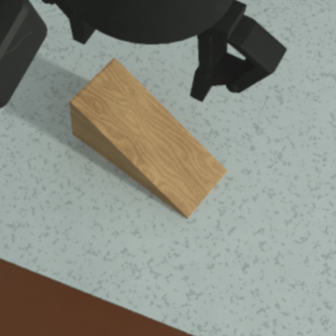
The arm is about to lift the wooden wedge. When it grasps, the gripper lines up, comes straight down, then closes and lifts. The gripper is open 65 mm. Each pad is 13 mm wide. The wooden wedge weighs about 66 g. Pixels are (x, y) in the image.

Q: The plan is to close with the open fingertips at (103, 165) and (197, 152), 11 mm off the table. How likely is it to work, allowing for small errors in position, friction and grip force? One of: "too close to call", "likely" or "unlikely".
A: unlikely
